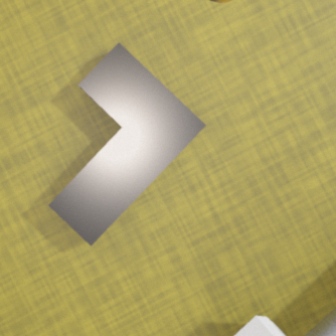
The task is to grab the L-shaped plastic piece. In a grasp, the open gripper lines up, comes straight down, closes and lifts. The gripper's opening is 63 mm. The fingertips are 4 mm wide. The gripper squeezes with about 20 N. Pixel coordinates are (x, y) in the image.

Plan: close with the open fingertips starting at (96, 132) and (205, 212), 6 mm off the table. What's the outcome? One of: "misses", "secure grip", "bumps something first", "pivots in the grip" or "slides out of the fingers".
secure grip
